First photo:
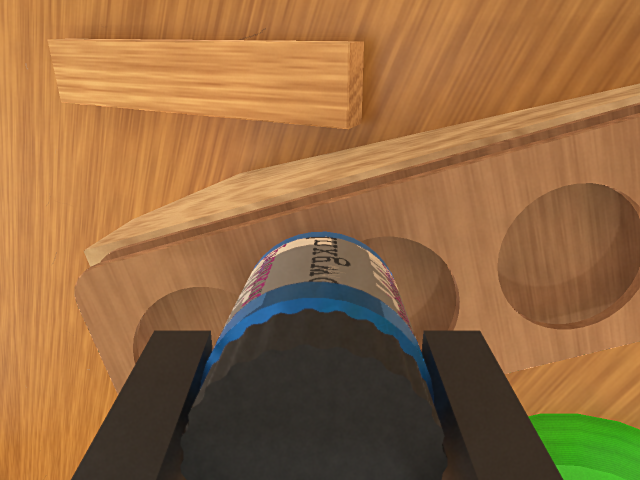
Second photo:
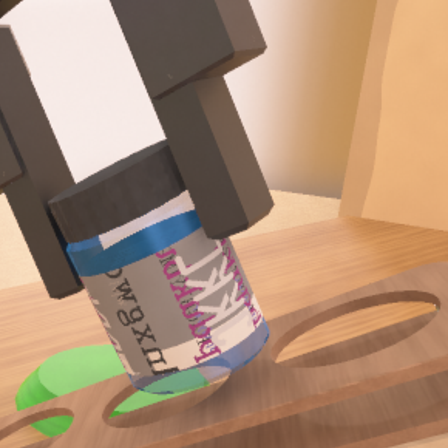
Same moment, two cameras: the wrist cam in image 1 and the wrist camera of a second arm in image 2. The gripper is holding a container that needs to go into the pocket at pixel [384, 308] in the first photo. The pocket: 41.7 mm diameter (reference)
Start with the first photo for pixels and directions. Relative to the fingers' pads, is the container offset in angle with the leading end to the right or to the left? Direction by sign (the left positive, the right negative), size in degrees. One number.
-1.7

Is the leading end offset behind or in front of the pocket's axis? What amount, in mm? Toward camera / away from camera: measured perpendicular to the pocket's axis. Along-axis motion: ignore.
9 mm in front

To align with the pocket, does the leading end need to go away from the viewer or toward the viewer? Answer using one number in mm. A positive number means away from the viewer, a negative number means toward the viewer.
9

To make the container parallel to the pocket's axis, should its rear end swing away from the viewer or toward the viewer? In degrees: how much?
1.3° away

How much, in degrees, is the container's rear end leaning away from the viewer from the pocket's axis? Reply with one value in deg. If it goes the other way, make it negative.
-1.3
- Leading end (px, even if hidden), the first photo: (321, 303)
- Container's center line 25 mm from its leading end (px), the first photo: (319, 349)
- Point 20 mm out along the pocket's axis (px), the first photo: (396, 342)
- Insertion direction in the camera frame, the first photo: [0.00, -0.28, 0.96]
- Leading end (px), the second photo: (199, 361)
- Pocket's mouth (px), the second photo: (164, 391)
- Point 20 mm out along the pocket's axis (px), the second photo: (135, 335)
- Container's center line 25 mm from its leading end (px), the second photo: (164, 283)
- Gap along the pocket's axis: 9 mm
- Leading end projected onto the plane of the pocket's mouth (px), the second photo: (212, 387)
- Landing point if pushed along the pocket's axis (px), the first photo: (321, 291)
